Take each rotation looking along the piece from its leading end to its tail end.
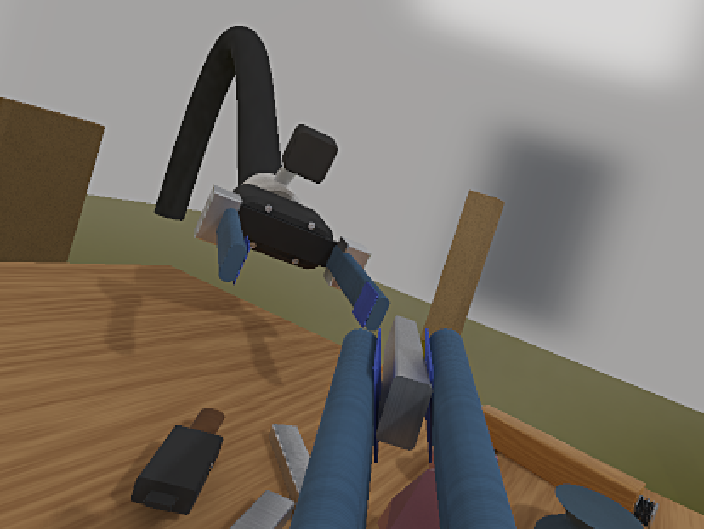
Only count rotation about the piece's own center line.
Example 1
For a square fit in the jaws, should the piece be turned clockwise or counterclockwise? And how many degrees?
Clockwise, 18°
